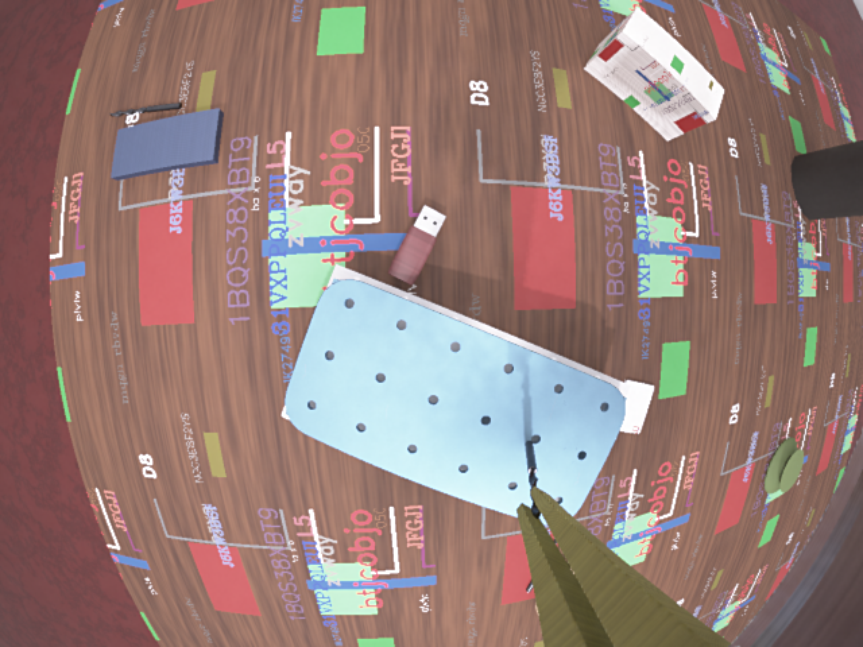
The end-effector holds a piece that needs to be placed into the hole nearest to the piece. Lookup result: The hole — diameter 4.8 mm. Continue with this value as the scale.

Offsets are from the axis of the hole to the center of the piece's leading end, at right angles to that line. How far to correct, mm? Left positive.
-3.3 mm
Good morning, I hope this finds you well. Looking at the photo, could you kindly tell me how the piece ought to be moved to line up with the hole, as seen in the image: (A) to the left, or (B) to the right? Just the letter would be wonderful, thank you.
B
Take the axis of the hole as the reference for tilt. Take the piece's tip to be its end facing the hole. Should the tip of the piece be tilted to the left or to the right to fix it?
The tip should be tilted to the left.
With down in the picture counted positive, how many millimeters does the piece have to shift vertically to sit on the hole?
-2.1 mm
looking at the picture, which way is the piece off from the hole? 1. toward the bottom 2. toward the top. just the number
1
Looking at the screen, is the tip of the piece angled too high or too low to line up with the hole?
Too high
